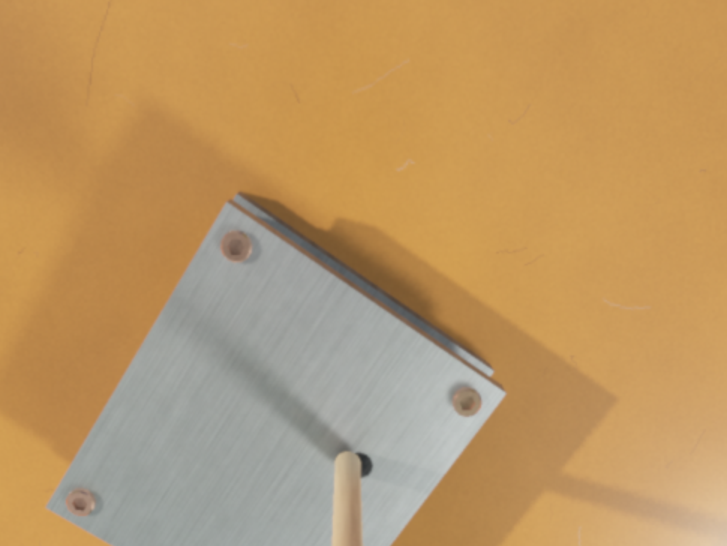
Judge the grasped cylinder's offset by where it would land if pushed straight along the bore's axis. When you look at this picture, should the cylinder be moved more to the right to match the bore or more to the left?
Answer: right
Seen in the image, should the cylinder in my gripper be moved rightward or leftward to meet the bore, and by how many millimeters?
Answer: Rightward, 2.2 mm
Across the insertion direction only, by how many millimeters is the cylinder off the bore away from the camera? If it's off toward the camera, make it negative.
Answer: -1.4 mm
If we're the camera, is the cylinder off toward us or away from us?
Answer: toward us
